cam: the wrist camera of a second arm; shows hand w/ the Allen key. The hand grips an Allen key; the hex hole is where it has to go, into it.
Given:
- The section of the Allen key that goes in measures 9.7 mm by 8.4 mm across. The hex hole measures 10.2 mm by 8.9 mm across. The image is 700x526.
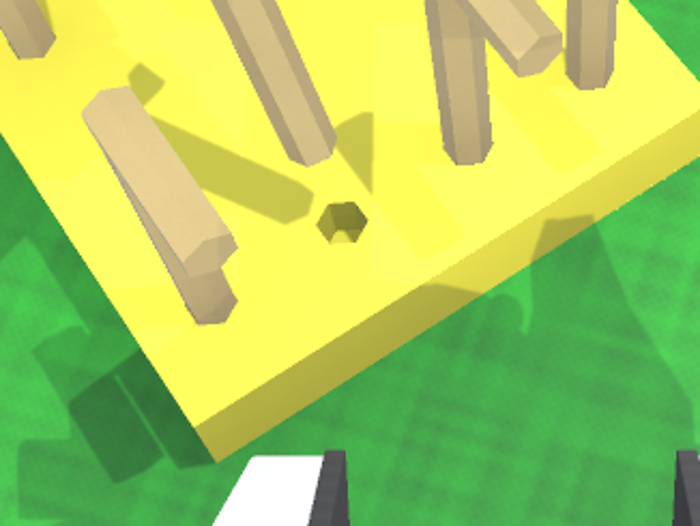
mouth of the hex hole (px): (342, 222)
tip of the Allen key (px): (314, 150)
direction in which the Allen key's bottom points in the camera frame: [0.24, 0.59, 0.77]
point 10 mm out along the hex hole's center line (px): (335, 197)
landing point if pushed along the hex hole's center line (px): (329, 203)
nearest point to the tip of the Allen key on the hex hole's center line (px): (327, 170)

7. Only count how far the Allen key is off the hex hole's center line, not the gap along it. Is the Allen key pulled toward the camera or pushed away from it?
pushed

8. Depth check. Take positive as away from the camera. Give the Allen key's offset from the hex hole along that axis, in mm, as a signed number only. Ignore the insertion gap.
+5

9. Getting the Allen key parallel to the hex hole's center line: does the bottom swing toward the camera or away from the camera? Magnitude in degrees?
away, 19 deg

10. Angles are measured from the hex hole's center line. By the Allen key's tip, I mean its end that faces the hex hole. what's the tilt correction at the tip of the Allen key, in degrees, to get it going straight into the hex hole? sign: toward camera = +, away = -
-19°

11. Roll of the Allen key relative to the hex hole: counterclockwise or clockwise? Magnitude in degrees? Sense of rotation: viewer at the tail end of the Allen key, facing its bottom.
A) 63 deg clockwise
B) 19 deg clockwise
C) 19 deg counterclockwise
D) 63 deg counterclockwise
C

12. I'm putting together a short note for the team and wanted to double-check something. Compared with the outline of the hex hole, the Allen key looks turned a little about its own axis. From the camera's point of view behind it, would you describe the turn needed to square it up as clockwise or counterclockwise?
Clockwise

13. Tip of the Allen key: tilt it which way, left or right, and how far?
7° to the left
